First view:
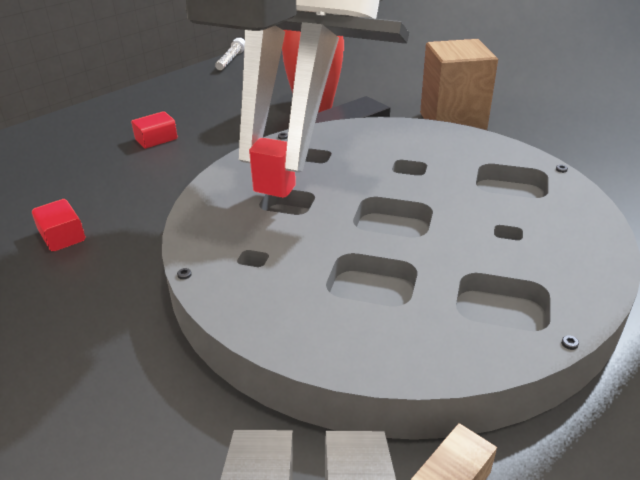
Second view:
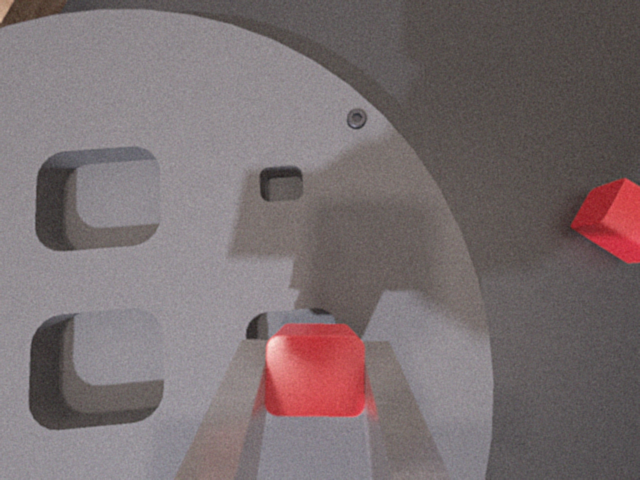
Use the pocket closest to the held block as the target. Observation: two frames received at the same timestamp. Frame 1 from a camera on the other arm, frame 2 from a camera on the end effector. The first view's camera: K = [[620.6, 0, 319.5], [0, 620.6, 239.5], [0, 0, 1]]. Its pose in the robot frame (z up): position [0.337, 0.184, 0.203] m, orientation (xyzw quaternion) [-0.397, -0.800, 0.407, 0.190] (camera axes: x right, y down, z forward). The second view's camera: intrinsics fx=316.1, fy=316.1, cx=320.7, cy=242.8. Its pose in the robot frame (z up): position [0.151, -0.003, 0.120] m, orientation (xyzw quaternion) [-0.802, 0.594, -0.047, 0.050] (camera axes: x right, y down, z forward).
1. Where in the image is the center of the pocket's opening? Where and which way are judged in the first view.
[287, 201]

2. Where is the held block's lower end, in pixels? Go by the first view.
[274, 187]

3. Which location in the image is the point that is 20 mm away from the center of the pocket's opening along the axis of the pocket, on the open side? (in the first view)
[285, 168]

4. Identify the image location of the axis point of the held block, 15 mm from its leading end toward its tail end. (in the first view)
[272, 162]

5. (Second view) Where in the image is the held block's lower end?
[315, 352]

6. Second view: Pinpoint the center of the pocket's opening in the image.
[293, 349]

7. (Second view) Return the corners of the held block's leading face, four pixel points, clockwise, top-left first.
[280, 323], [351, 323], [351, 382], [278, 381]

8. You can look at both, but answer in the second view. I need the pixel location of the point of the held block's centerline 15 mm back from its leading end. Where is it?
[315, 364]

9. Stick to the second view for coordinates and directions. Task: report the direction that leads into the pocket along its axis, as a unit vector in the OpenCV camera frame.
[-0.02, 0.14, 0.99]

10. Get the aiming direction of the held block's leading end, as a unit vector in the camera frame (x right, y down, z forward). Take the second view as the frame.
[-0.01, 0.15, 0.99]

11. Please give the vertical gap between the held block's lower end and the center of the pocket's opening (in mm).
8

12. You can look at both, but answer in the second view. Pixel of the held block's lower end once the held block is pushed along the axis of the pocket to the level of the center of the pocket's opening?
[315, 346]

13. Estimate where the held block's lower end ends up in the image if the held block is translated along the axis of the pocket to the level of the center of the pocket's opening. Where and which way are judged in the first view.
[275, 199]

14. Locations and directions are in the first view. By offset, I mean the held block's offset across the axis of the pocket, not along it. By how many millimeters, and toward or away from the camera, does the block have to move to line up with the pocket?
2 mm toward the camera.

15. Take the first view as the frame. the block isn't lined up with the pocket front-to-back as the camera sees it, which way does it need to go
forward, toward the camera

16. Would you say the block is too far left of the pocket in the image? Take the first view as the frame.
Yes

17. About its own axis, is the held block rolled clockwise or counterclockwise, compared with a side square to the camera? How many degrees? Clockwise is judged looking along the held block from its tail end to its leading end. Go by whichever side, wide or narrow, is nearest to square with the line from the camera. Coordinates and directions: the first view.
27° clockwise

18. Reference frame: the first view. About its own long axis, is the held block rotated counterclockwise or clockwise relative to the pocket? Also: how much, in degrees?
6° clockwise

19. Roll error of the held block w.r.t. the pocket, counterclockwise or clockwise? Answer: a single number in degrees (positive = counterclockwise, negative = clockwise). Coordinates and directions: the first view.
-6
